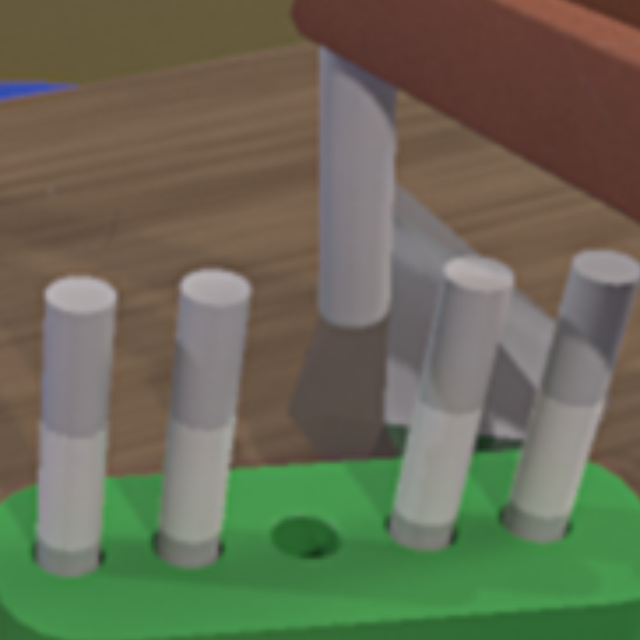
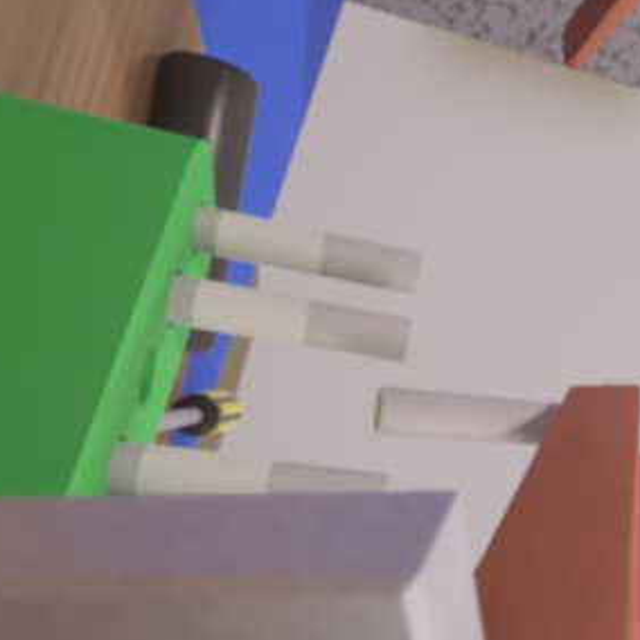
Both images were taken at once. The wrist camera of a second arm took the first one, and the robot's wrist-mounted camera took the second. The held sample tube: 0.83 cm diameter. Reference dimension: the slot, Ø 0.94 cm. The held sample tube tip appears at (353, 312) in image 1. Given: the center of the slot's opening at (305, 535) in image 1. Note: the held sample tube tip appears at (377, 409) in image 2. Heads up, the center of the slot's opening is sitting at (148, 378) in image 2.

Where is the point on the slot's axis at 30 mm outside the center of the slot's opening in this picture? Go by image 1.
(338, 339)
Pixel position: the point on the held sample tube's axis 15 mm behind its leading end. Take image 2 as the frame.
(465, 417)
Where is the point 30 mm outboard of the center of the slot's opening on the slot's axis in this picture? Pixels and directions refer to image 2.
(348, 408)
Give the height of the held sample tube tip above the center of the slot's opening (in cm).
3.47
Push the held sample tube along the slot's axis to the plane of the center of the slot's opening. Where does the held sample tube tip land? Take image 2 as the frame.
(146, 375)
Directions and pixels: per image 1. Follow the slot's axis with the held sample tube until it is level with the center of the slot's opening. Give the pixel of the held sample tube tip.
(313, 543)
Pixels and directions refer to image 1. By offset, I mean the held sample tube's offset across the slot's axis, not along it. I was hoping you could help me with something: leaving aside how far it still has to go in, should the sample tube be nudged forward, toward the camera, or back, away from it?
back
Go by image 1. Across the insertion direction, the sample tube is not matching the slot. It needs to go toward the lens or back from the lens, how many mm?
Back from the lens, 1.5 mm.
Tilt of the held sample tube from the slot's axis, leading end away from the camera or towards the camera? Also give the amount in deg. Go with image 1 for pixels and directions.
1° towards
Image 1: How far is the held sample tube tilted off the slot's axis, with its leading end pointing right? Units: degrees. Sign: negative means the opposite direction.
8
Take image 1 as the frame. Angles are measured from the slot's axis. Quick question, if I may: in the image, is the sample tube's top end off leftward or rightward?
It is off 8° leftward.
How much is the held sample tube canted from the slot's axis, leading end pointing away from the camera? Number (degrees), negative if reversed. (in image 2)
-7
